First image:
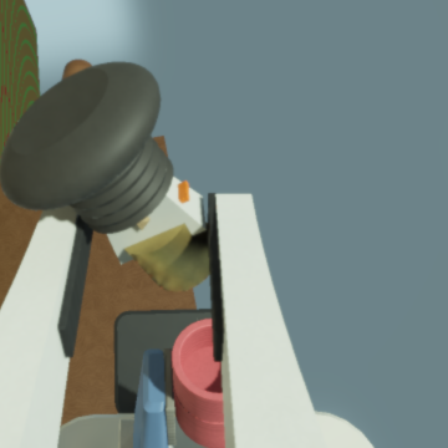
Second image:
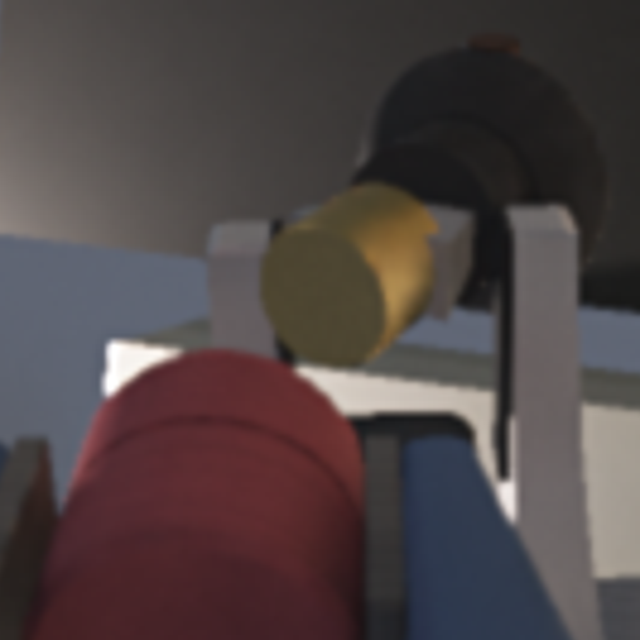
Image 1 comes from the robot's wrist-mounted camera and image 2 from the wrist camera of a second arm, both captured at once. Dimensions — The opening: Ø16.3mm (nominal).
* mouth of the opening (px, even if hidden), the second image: (223, 477)
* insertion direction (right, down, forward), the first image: [0.06, 0.78, 0.62]
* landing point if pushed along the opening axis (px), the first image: (187, 361)
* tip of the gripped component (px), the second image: (321, 300)
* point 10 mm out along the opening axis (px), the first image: (217, 332)
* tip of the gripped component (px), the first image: (187, 259)
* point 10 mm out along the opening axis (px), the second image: (233, 414)
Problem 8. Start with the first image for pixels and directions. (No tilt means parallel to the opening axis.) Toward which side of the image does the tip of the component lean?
Right
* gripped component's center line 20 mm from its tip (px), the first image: (129, 192)
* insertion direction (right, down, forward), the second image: [0.00, 0.55, -0.83]
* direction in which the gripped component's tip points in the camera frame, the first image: [0.54, 0.68, 0.50]
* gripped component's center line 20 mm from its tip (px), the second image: (418, 230)
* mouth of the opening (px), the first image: (216, 357)
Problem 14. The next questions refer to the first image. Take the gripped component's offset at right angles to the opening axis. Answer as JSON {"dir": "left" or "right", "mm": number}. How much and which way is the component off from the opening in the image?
{"dir": "left", "mm": 6.3}
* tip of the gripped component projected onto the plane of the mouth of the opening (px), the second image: (314, 487)
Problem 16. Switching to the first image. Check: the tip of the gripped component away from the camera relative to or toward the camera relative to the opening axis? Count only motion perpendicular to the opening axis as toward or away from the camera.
toward
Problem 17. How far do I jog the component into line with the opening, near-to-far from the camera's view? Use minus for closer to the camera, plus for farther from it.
+1.4 mm
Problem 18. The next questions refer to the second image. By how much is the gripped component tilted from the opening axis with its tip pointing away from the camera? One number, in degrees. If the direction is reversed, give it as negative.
5
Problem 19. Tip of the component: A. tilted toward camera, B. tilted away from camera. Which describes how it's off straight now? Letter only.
B
